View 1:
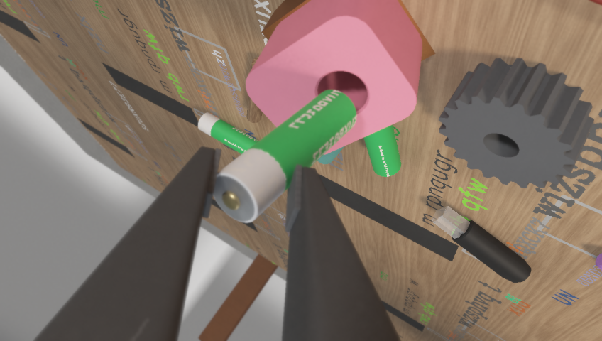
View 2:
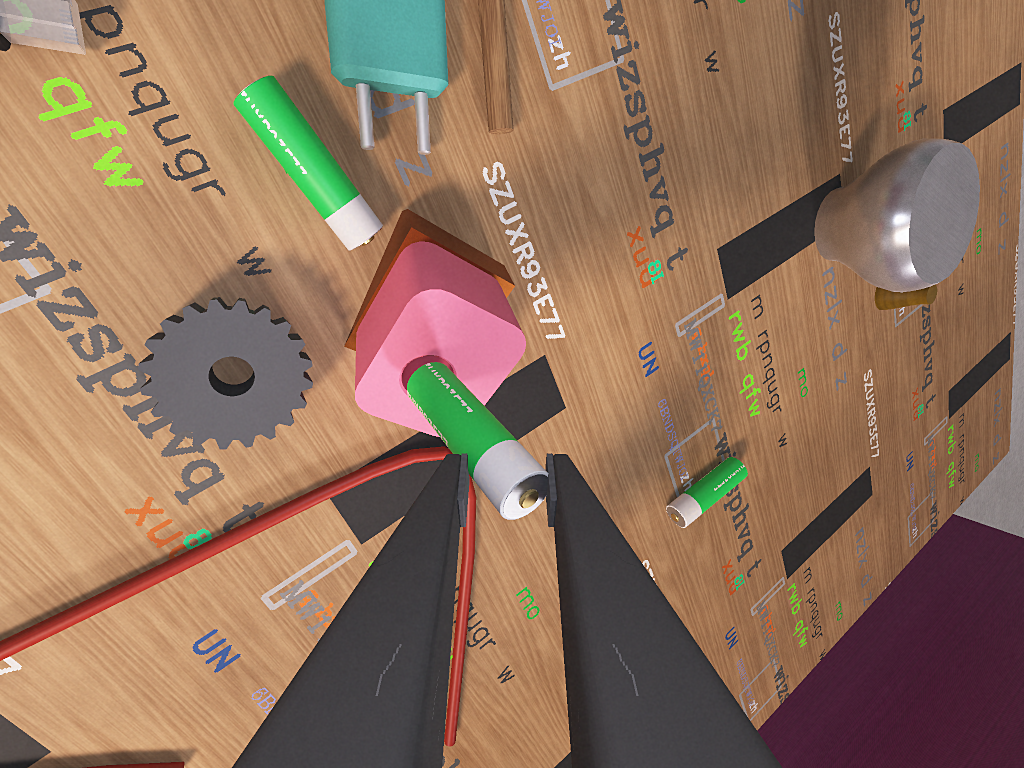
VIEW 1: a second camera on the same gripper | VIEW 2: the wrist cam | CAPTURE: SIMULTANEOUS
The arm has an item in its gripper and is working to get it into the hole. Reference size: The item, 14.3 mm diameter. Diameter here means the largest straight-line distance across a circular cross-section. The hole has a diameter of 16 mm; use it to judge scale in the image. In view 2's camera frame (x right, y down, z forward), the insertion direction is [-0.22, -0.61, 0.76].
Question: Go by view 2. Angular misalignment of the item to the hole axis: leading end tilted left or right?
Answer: left
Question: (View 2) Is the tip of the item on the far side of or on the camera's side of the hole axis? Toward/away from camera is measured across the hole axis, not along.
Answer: camera's side
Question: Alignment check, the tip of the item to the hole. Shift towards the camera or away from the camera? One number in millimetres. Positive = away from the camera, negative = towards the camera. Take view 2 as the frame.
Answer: 2.5
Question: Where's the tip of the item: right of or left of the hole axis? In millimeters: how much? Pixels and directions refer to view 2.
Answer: 0.0 mm
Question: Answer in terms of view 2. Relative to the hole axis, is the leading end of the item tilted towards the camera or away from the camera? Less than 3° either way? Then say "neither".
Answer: neither
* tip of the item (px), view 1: [336, 110]
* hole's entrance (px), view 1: [341, 94]
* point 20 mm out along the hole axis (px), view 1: [329, 134]
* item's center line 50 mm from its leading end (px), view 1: [232, 199]
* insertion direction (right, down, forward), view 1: [0.23, -0.67, 0.70]
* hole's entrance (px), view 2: [428, 378]
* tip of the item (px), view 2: [428, 382]
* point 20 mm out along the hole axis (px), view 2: [435, 421]
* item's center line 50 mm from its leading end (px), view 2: [527, 496]
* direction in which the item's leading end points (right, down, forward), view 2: [-0.55, -0.52, 0.65]
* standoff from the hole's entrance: 5.4 mm
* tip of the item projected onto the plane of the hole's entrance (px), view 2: [427, 372]
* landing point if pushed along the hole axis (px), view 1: [339, 100]
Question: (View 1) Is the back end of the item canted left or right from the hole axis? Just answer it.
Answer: left
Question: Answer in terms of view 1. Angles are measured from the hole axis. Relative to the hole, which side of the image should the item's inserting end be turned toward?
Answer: Left
